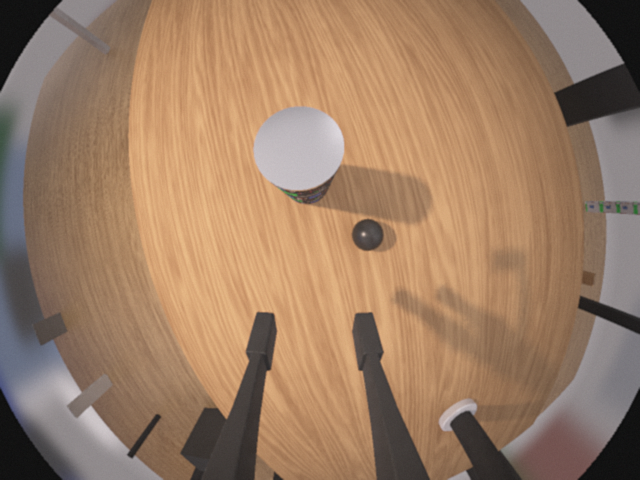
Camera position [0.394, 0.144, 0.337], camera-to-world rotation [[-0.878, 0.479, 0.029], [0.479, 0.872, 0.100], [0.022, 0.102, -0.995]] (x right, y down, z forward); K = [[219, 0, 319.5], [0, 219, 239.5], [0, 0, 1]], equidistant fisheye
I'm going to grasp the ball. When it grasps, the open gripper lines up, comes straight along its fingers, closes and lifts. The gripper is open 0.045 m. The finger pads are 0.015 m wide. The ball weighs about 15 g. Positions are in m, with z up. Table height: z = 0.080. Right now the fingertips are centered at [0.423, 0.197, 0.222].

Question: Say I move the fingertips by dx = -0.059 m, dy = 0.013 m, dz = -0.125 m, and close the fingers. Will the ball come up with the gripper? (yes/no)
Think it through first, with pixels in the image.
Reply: Open fingertips: [346, 256] and [384, 256]
Their height above the table: 0.017 m
Way in: clear.
The fingers overlap it by 0.001 m from their tips.
They only catch its edge, so the first finger pushes it aside.
Answer: no

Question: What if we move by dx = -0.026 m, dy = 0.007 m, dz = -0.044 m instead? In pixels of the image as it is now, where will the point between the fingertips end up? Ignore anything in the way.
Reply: [348, 288]

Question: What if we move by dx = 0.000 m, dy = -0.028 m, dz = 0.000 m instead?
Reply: [289, 283]

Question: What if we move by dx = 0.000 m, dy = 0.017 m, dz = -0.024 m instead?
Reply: [326, 325]

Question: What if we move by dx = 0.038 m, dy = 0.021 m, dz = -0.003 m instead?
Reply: [279, 367]
